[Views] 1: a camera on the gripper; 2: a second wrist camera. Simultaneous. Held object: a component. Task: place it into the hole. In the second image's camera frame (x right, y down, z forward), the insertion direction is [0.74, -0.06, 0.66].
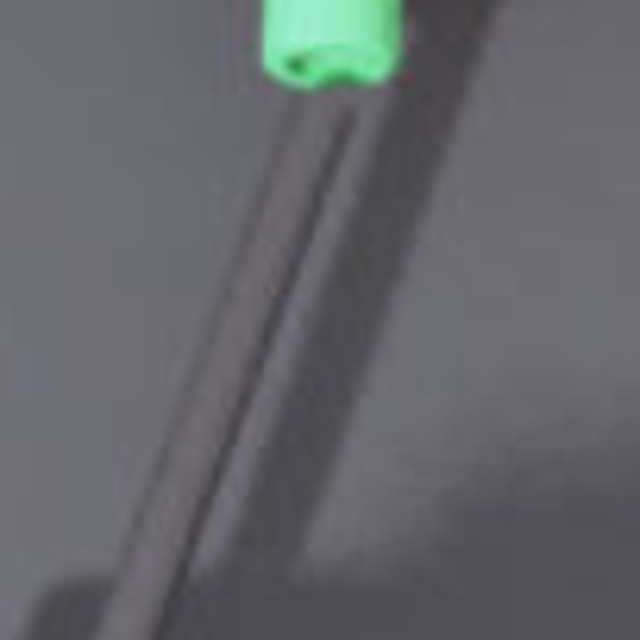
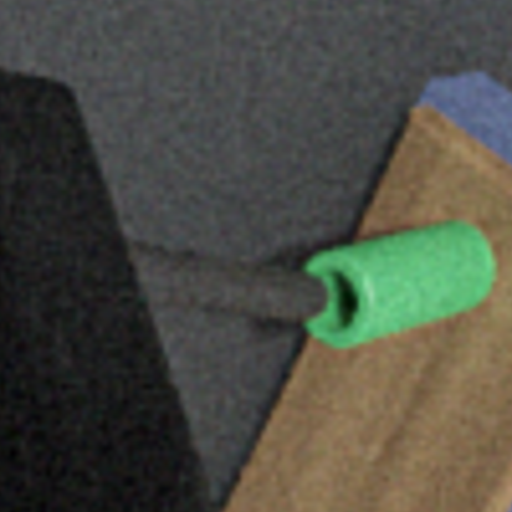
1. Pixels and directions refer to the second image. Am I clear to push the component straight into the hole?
Not yet. Tilt the component's tail end 11° down in the image and 13° farther from the camera, pivoting on its tip. Move the component 0.9 mm down in the image and 0.7 mm closer to the camera. Then slide it straight in.
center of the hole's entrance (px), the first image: (329, 67)
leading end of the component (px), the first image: (324, 107)
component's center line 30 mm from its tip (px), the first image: (168, 525)
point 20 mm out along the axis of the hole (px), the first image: (316, 363)
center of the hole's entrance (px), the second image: (332, 300)
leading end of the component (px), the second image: (307, 297)
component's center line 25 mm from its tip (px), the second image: (154, 273)
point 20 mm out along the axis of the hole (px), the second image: (182, 341)
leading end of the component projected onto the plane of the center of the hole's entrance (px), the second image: (324, 292)
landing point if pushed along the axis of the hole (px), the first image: (325, 72)
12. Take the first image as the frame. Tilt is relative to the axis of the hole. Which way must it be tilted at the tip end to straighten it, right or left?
left
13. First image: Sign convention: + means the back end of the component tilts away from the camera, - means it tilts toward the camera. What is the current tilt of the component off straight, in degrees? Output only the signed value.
-3
